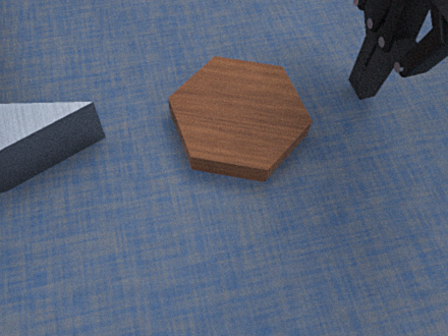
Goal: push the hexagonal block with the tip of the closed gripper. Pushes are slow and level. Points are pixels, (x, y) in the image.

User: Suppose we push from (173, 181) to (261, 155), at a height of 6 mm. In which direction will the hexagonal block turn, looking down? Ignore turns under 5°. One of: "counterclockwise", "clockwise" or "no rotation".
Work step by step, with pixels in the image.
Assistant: In the image, it goes mostly right.
The center of mass is at (238, 116).
The push's line passes below the center of mass.
Pushing right, below the center of mass, turns it counterclockwise.
Answer: counterclockwise
